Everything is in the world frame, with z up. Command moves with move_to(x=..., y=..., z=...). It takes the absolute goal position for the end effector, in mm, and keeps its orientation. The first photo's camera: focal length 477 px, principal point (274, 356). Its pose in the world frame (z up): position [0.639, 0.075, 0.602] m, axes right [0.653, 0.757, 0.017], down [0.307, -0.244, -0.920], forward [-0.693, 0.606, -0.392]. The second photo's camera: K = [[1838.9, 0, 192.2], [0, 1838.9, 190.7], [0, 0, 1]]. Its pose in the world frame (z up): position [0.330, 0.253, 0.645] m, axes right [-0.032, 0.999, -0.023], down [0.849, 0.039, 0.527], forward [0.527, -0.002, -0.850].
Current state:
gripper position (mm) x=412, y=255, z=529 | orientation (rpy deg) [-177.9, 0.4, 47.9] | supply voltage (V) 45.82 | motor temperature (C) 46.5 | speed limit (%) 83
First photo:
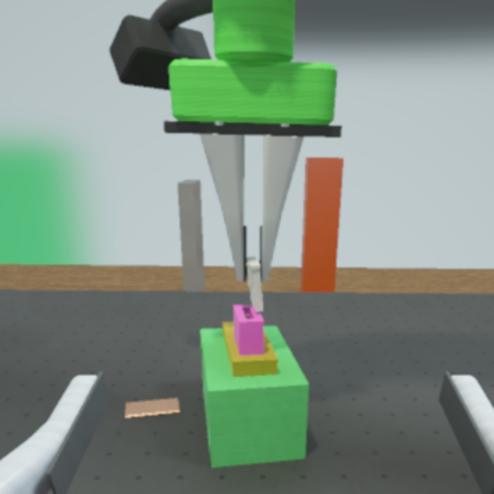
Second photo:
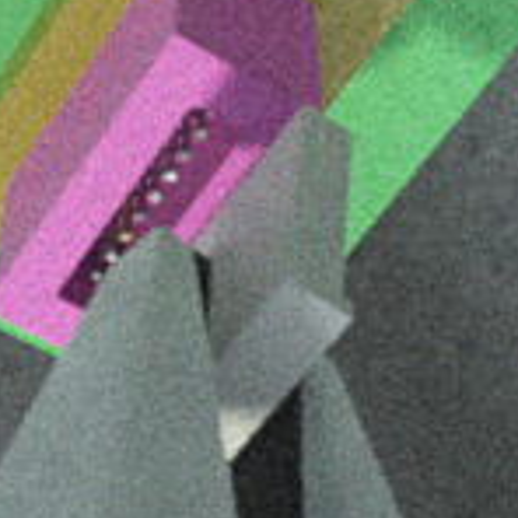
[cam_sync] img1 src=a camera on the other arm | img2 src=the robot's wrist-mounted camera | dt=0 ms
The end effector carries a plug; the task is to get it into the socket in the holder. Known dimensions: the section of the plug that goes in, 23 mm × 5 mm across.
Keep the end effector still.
move_to(x=412, y=255, z=529)

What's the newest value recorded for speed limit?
83%
